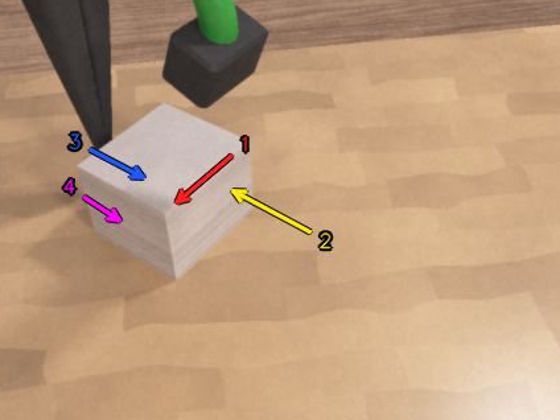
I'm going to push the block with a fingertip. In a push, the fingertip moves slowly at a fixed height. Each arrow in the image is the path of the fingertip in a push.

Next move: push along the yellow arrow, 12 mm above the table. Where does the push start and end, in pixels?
From (309, 231) to (233, 191)

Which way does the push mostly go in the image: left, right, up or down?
left

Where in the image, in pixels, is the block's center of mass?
(169, 188)

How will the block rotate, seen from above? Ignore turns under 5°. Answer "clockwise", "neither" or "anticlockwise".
anticlockwise
